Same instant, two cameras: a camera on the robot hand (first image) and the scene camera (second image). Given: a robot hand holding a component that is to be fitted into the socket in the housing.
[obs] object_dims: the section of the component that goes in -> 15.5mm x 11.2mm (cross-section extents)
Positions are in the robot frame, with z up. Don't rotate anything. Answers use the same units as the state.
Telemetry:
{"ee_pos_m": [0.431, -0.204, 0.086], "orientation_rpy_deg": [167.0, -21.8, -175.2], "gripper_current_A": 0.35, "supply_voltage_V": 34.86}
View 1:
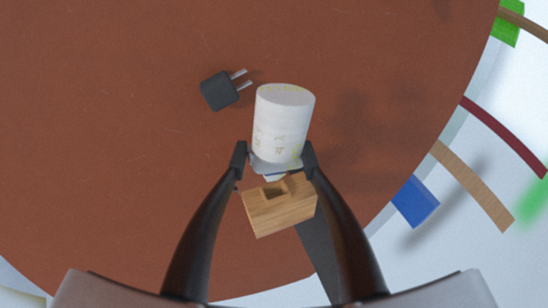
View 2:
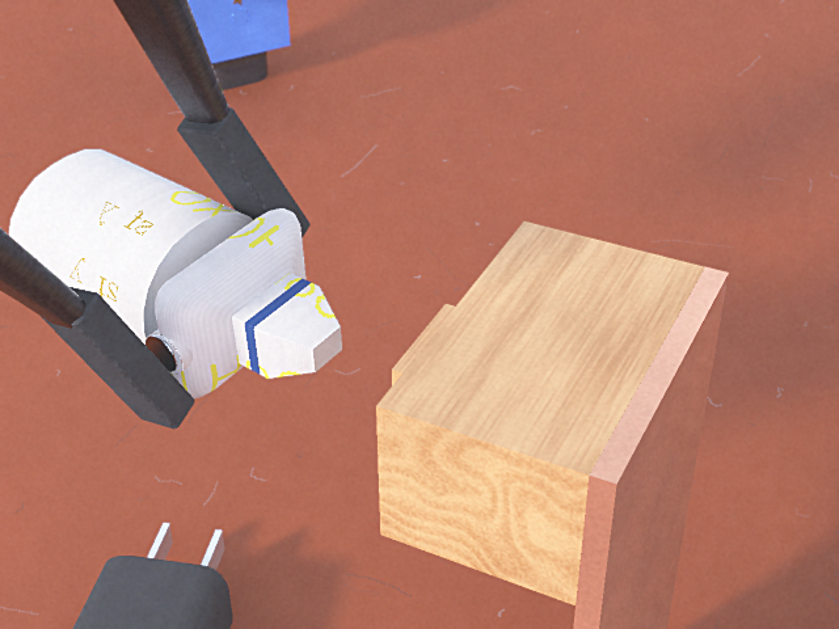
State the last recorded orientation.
[167.0, -21.8, -175.2]
